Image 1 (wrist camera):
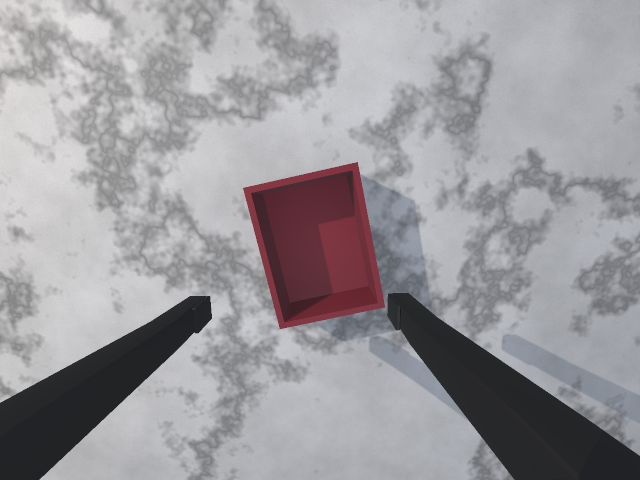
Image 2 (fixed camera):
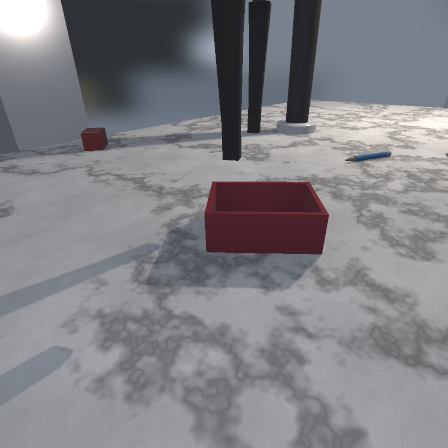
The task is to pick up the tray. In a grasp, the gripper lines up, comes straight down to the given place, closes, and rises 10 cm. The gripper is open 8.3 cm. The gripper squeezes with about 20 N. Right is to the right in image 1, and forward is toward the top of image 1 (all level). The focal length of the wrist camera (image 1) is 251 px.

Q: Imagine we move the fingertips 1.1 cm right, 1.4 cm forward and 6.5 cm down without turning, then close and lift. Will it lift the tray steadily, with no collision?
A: Yes.

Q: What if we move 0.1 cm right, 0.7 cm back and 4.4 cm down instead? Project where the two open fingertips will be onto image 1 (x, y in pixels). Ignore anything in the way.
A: [242, 288] and [370, 286]

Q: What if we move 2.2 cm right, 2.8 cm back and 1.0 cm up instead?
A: [256, 375] and [439, 372]
